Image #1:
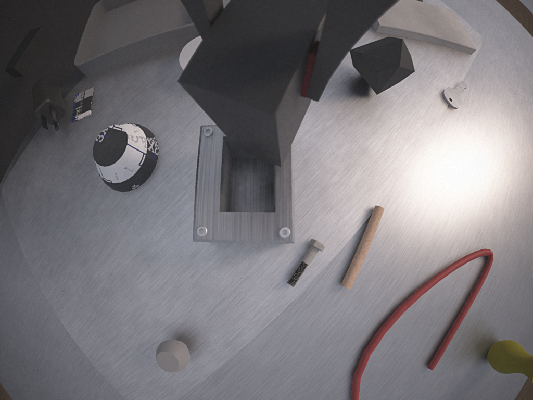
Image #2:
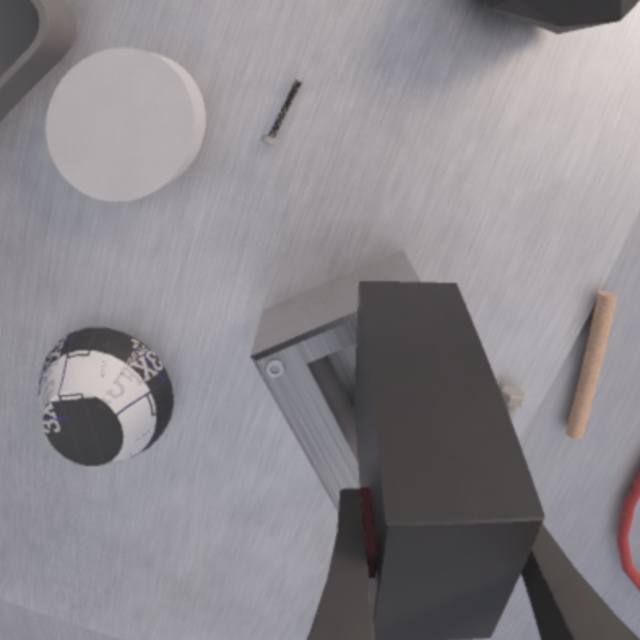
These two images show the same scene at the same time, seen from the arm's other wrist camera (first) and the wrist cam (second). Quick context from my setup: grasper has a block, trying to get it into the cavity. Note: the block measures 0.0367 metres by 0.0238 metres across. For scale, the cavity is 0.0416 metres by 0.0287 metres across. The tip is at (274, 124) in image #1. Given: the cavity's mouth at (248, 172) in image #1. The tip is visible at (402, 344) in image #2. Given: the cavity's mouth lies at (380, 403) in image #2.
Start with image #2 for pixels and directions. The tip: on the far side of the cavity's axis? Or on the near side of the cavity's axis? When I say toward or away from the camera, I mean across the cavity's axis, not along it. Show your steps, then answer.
Image #2: tip at (402, 344), cavity at (380, 403)
Image #1: tip at (274, 124), cavity at (248, 172)
Let g be the gap along the axis, d the offset away from image #2's camera, and s the offset to the right in image #2
s ≈ 9.7 mm
In image #2 it looks -13.9 mm out along the axis: 0.49 g + 0.87 d - 0.05 s = -13.9
In image #1 it looks 20.1 mm out along the axis: 0.28 g - 0.87 d - 0.4 s = 20.1
Solving: g = 13.7 mm, d = -23.1 mm
Answer: Near side

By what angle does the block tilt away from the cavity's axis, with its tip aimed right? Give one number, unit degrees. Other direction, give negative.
+3

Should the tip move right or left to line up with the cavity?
Left

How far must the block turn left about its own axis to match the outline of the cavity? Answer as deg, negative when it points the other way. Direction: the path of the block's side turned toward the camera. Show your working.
Across its tip, its midline runs from (356, 344) to (447, 345)
Matched to the cavity, that would run from (359, 360) to (445, 329)
So it's rolled about 24° right
Answer: +24

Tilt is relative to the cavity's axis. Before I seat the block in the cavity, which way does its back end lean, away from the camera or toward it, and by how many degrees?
Away from the camera, by 10 degrees.

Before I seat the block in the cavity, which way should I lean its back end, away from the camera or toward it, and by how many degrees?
Toward the camera, by 10 degrees.
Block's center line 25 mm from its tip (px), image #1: (271, 105)
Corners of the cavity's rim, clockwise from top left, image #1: (223, 136), (275, 136), (275, 212), (219, 212)
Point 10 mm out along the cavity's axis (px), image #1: (246, 167)
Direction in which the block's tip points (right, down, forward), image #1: [0.07, 0.01, 1.00]
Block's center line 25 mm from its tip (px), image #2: (414, 406)
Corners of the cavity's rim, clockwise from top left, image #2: (306, 363), (400, 325), (447, 440), (362, 472)
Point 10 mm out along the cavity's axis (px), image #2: (383, 421)
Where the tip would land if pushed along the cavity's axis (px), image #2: (396, 325)
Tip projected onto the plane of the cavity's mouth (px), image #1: (273, 135)

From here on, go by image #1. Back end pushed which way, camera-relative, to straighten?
Away from the camera.

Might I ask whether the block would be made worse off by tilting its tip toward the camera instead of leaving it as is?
No

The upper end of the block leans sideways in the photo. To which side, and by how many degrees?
Left, 5°

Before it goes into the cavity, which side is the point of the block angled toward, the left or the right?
It's angled toward the right.
